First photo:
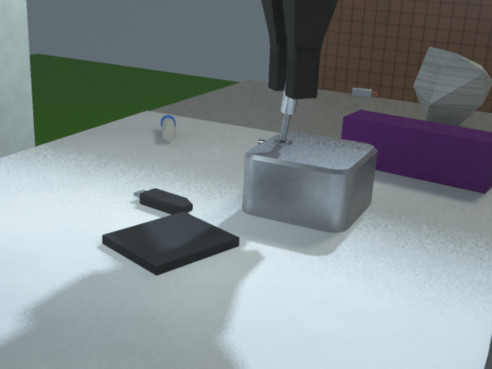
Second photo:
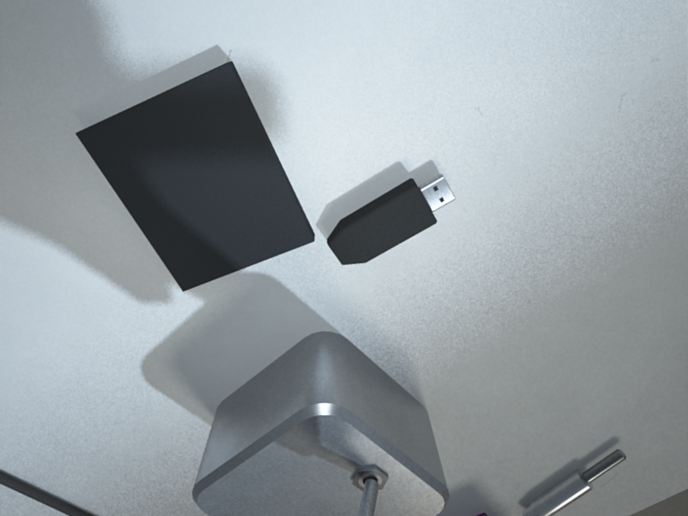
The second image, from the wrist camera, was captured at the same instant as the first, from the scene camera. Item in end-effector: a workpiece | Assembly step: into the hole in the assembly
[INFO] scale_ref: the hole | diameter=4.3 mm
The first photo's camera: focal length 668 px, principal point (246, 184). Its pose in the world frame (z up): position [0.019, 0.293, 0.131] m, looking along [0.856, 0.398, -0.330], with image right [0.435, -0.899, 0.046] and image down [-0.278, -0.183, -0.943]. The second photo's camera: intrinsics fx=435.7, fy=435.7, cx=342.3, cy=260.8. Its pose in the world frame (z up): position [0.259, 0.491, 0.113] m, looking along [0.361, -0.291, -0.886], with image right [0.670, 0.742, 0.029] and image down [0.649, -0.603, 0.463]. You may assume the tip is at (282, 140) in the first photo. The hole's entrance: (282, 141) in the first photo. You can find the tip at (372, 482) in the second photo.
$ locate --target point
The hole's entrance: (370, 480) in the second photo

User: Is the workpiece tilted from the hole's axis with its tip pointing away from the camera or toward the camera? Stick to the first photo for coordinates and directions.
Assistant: away
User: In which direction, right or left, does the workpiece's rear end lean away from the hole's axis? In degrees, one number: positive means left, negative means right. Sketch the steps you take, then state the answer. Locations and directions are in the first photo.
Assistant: Tip at (282, 140)
20 mm back along its center line: (288, 107)
If it were straight, that would be at (284, 104)
The difference has a component of 4.0 px right
At about 1.87 px/mm, that's 4.0 / 1.87 = 2.1 mm
Its rear end leans asin(2.1 / 20) = 6° that way, so its tip points left
Answer: -6
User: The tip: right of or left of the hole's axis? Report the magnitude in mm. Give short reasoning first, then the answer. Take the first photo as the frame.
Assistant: Tip at (282, 140), hole at (282, 141)
Gap along the axis ≈ 0.5 mm
Pushed straight in, it lands at (282, 141)
Its miss has a component of 0.7 px left
Scale that way ≈ 1.83 px/mm
Offset = 0.7 / 1.83 = 0.4 mm
Answer: left, 0.4 mm
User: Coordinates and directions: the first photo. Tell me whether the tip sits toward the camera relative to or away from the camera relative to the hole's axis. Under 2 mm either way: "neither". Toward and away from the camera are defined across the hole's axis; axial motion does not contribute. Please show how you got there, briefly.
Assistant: The first photo: tip at (282, 140), hole at (282, 141)
The second photo: tip at (372, 482), hole at (370, 480)
Let g be the gap along the axis, d the offset away from the first photo's camera, and s the offset to the right in the first photo
s ≈ -0.4 mm
In the first photo it looks 0.6 mm out along the axis: 0.96 g + 0.27 d = 0.6
In the second photo it looks 0.6 mm across the axis (right is positive): 0.86 d - 0.52 s = 0.6
Solving: g = 0.5 mm, d = 0.5 mm
Answer: neither
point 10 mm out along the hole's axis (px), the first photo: (284, 123)
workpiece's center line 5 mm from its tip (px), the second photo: (369, 498)
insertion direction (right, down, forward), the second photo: [-0.03, -0.46, 0.89]
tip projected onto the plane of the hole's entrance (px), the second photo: (372, 480)
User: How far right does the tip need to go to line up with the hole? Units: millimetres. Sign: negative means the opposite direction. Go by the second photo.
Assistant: -0.6
